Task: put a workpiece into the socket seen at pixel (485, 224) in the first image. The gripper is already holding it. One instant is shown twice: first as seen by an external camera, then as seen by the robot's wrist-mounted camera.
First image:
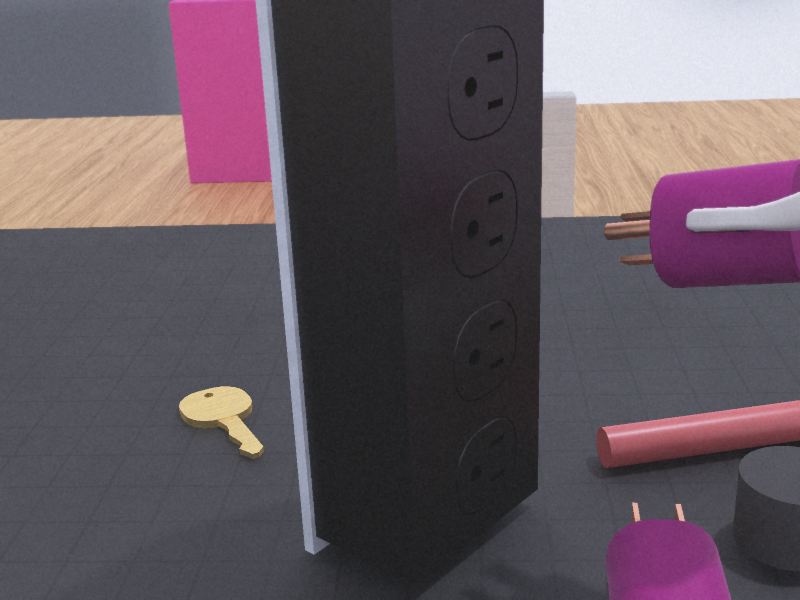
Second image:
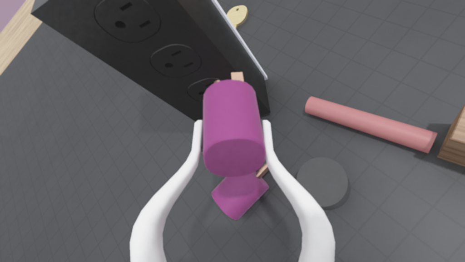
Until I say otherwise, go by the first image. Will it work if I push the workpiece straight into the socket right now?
No. Tilt the workpiece's back end 15° toward the bottom of the picture, pivoting on its tip. Twist it 28° counterclockwise, as seen from its back end. Shift the workpiece 4.2 mm toward the bottom of the picture and 31.8 mm to the near side. Then push it straight in.
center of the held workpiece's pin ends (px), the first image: (616, 236)
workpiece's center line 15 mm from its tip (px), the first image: (664, 232)
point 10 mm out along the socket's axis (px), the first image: (514, 230)
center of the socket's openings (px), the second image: (176, 62)
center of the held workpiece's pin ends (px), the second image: (227, 82)
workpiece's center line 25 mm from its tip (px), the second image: (230, 113)
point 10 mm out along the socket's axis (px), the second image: (176, 74)
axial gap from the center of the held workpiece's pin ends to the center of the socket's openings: 24.0 mm
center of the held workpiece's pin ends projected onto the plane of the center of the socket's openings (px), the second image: (224, 50)
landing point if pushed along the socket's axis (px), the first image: (546, 222)

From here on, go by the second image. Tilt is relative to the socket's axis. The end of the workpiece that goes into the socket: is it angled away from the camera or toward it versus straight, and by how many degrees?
Away from the camera, 14°

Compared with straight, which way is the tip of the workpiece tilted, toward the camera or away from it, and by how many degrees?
Away from the camera, 14°
